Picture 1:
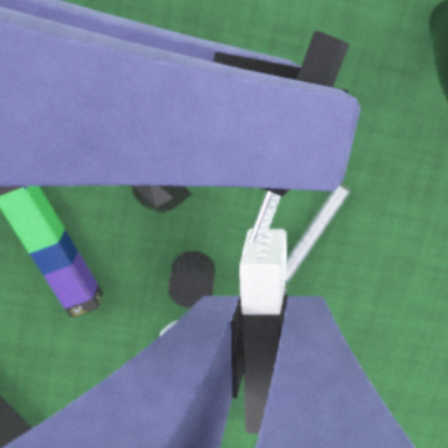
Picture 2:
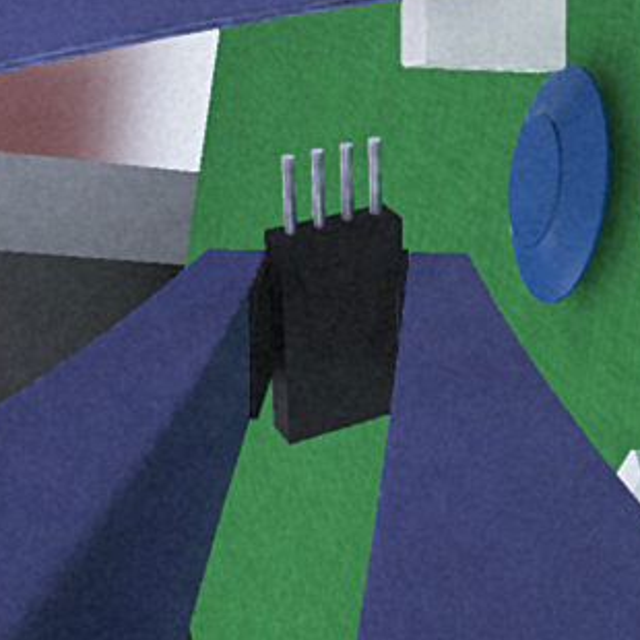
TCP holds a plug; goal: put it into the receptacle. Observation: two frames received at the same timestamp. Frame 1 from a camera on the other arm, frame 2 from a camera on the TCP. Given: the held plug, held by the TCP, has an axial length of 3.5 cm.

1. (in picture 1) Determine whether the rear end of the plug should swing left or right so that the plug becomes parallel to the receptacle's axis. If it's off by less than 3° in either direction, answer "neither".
left
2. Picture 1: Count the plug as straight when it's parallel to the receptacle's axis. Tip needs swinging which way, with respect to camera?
Away from the camera.
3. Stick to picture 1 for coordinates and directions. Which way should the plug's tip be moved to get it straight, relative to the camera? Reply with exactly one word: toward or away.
away
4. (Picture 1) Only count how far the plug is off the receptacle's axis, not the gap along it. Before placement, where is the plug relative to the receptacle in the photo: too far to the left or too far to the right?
It's too far to the left.
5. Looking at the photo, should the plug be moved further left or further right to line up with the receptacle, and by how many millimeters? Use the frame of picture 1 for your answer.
Further right, 0.9 mm
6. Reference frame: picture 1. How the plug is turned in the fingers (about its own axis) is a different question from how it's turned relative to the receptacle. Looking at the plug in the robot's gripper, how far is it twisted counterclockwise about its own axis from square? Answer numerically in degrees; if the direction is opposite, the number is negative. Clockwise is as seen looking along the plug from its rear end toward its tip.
-29.7
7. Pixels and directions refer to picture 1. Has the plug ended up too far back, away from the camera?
No
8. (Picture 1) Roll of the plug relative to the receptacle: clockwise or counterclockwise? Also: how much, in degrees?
clockwise, 7.6°
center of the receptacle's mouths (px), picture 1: [263, 245]
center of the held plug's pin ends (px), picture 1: [258, 235]
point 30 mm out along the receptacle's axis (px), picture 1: [260, 90]
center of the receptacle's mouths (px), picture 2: [483, 68]
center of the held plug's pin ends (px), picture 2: [331, 147]
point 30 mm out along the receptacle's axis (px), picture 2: [479, 328]
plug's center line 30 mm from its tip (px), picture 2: [338, 383]
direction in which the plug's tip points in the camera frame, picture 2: [0.02, -0.93, -0.37]
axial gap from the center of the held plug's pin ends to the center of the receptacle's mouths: 9.5 mm
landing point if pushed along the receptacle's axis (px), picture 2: [333, 61]
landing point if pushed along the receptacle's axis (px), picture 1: [259, 286]
